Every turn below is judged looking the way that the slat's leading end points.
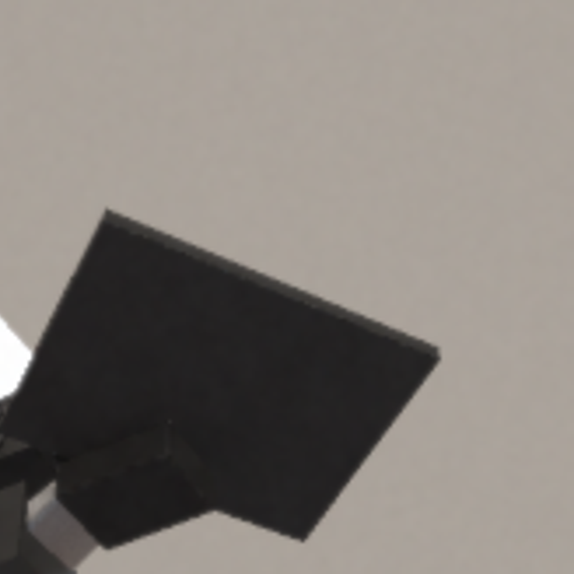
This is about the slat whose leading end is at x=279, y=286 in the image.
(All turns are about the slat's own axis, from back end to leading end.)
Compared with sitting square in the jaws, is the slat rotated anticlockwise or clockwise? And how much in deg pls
Anticlockwise, 6 degrees
